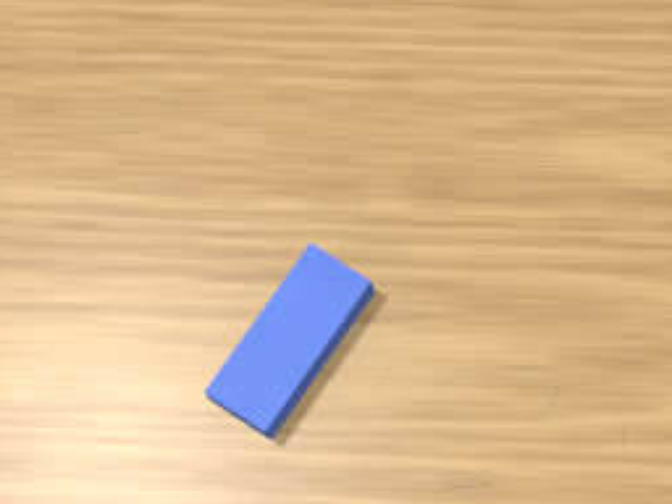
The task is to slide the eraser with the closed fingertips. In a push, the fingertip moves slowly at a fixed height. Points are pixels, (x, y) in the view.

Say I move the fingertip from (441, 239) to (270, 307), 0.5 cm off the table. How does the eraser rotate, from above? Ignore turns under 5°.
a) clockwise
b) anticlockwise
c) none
b
